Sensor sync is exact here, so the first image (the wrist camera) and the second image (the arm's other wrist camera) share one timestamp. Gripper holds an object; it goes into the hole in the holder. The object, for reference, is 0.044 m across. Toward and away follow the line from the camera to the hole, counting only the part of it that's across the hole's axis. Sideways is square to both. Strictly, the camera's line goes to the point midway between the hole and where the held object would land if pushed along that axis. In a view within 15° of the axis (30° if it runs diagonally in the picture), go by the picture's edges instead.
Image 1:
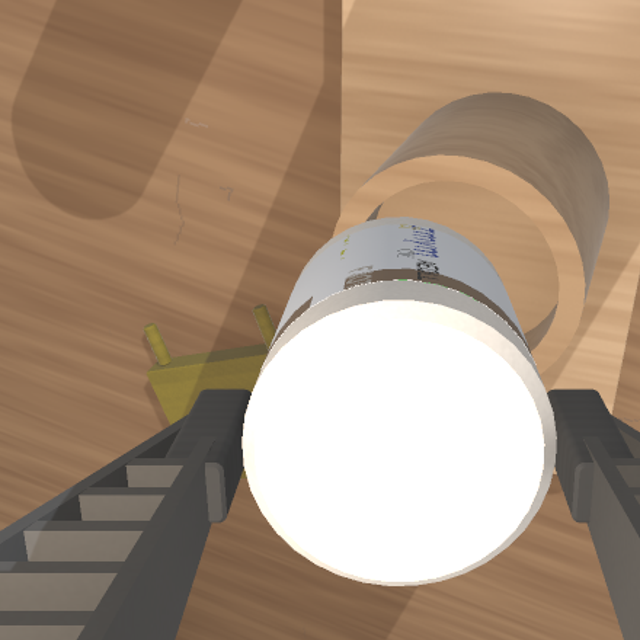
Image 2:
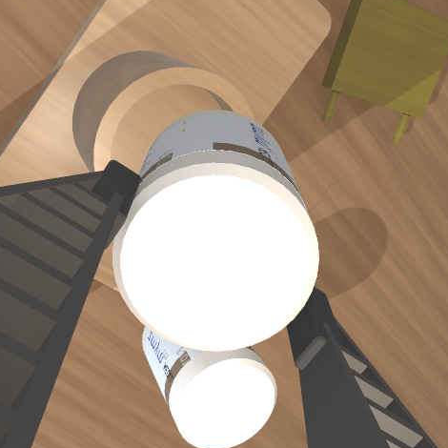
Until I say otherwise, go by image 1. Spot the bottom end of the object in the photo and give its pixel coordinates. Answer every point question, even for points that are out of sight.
(399, 324)

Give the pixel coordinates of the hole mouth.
(452, 283)

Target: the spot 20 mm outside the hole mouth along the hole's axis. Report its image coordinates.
(428, 325)

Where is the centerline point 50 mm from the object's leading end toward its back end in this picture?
(399, 425)

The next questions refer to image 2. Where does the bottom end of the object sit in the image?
(215, 180)

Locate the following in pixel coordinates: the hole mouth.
(180, 154)

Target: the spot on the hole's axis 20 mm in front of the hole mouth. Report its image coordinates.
(199, 171)

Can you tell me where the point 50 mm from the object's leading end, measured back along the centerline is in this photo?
(215, 245)

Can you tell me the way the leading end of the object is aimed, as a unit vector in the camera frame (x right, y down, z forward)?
[0.00, -0.35, 0.94]

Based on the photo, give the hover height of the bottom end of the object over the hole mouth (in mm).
20.8 mm

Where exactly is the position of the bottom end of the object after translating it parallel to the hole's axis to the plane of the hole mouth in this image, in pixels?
(194, 162)

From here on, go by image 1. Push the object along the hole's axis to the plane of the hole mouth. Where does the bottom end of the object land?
(426, 281)

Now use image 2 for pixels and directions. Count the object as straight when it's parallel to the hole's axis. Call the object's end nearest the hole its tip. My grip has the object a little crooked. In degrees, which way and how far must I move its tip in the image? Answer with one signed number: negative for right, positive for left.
20°

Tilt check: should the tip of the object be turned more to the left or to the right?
left

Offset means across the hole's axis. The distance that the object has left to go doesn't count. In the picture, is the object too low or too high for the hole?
It's too low in the picture.

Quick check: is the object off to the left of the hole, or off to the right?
It's off to the right.

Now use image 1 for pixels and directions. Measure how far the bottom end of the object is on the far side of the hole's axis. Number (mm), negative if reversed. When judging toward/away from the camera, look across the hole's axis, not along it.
+2.8

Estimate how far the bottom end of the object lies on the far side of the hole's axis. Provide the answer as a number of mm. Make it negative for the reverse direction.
+2.8
